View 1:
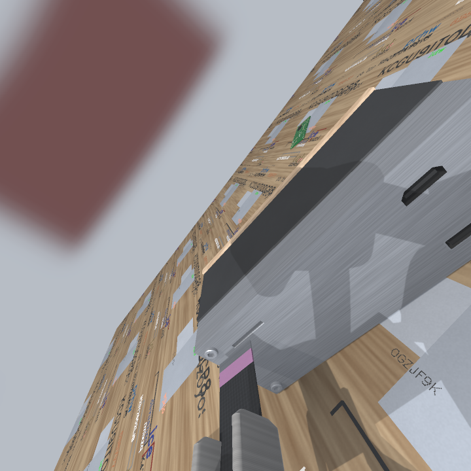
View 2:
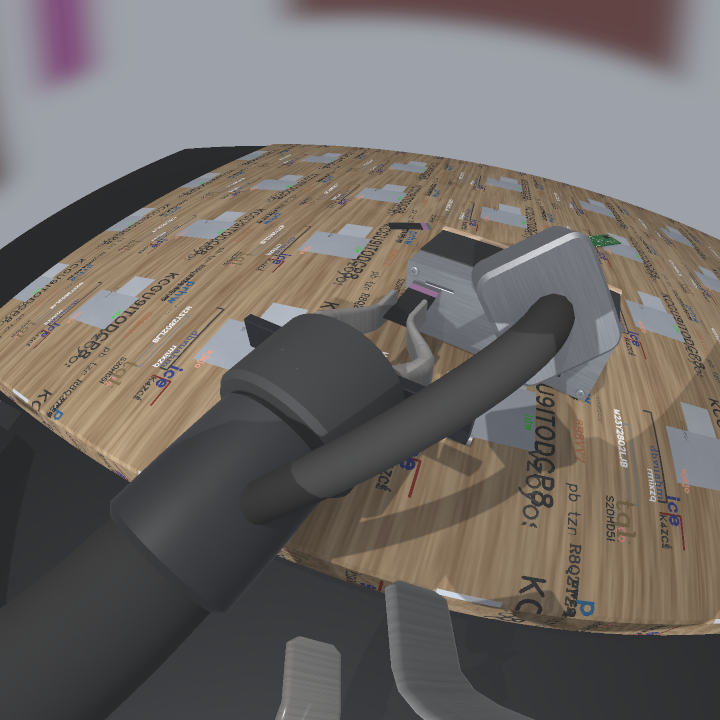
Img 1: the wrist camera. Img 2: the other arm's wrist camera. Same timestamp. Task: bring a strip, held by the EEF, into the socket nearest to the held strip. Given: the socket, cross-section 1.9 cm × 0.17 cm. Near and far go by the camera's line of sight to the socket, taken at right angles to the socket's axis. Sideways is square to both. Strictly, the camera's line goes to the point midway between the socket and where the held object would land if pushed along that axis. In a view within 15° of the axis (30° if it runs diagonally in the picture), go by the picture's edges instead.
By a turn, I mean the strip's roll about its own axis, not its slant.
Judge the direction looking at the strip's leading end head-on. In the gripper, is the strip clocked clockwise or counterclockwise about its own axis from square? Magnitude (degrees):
7° counterclockwise
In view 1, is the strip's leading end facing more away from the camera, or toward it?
Away
